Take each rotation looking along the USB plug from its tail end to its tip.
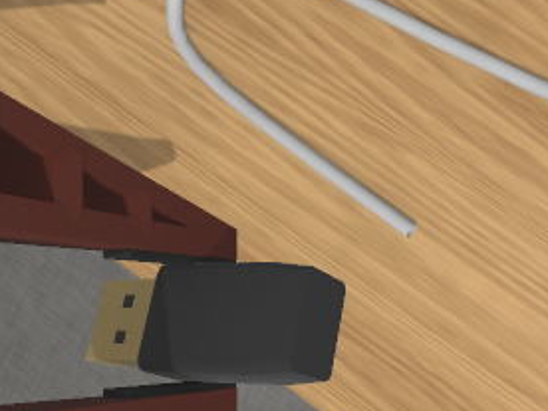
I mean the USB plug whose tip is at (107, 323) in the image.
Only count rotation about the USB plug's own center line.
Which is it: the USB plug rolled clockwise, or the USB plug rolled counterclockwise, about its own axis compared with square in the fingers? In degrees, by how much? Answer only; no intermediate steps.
Clockwise, 15 degrees
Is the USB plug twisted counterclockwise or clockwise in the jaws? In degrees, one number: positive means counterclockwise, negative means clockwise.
-15
